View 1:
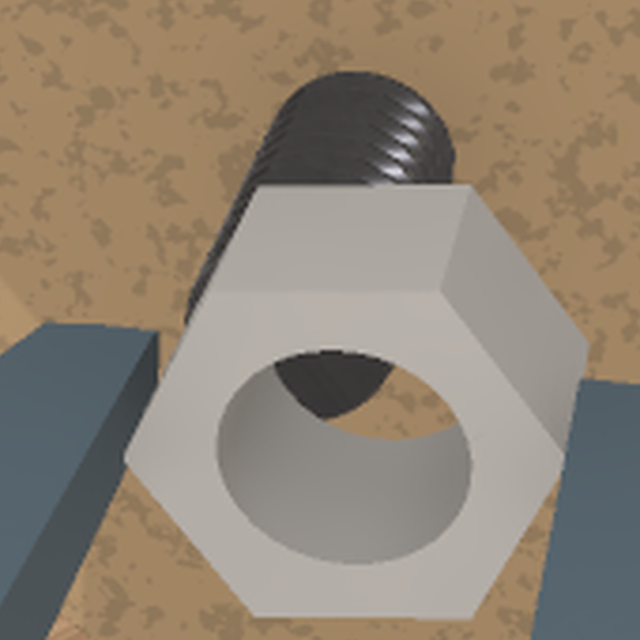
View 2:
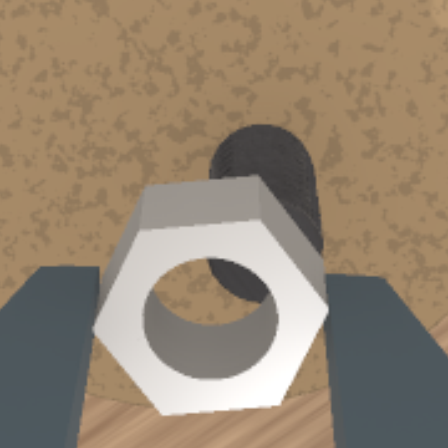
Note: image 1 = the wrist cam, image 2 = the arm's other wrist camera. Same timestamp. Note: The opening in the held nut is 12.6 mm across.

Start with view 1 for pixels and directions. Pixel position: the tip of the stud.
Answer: (288, 337)
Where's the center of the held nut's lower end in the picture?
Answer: (382, 340)
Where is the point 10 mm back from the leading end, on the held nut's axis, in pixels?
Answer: (344, 457)
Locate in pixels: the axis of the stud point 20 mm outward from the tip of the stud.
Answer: (189, 587)
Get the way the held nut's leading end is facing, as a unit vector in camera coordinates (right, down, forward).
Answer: [0.06, -0.37, 0.93]
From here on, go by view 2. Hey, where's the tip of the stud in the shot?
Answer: (265, 253)
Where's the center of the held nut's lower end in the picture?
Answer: (211, 268)
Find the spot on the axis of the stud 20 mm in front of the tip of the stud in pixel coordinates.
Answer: (269, 358)
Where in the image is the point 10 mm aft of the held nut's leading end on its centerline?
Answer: (210, 318)
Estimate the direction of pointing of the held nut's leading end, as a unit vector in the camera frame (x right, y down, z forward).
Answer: [0.01, -0.26, 0.96]
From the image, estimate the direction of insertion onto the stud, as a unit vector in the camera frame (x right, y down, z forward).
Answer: [0.01, -0.26, 0.97]
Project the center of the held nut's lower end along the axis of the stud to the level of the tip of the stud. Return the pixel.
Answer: (212, 262)
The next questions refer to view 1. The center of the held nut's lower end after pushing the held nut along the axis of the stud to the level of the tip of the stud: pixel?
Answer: (386, 329)
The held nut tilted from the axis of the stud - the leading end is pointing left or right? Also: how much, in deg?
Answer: 0°
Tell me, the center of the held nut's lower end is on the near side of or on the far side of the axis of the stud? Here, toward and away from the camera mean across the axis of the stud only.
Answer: near side
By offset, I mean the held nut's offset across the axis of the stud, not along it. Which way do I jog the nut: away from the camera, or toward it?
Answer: away
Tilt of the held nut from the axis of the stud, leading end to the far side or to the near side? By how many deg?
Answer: 0°
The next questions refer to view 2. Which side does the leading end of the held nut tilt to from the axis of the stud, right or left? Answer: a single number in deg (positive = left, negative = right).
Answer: 0
